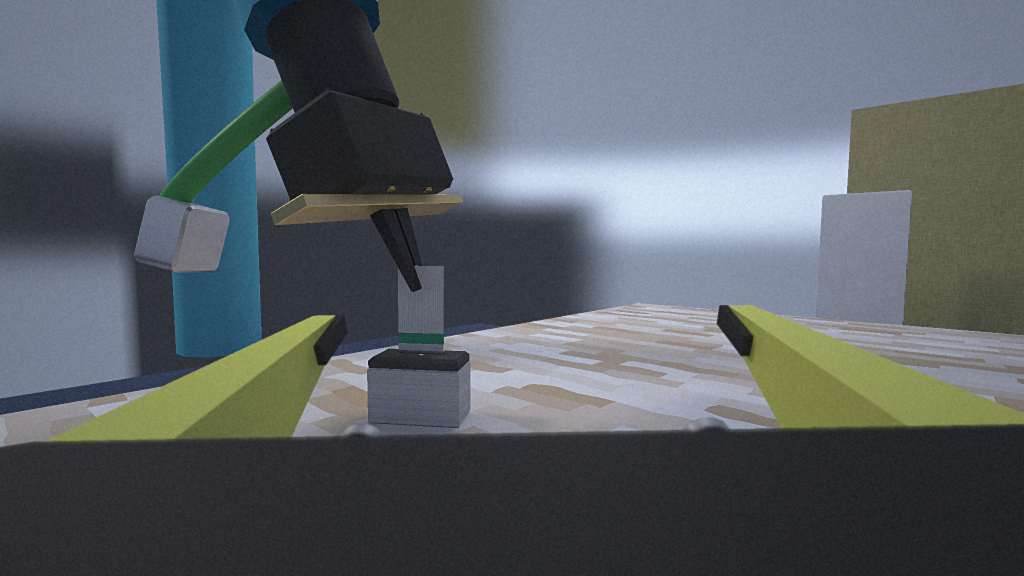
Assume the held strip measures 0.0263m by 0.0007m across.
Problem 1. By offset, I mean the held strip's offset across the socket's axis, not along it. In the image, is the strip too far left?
Yes
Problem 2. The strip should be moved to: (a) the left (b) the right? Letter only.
b
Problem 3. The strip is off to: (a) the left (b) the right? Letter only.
a
